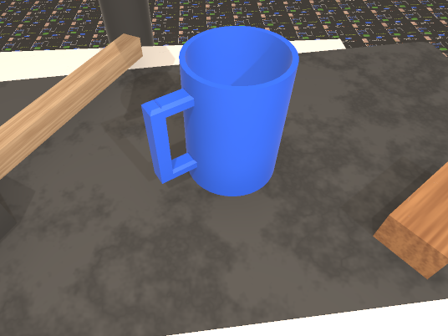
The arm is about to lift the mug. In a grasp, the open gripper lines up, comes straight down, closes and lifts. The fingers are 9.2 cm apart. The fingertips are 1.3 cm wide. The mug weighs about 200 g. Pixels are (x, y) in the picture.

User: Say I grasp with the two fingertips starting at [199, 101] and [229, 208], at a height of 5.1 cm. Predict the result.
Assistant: A finger hits the mug on the way in.
